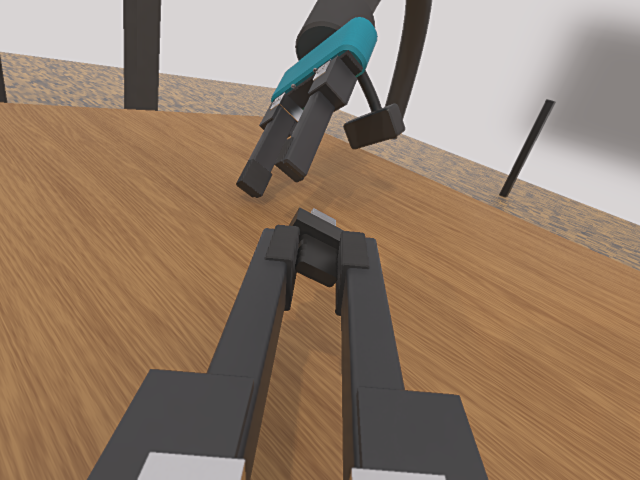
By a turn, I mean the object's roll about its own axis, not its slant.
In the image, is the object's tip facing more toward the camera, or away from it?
Away
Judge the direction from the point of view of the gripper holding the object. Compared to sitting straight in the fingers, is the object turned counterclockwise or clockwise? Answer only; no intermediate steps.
Clockwise
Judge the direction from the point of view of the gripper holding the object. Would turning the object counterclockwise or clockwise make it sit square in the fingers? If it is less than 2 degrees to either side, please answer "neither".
Counterclockwise
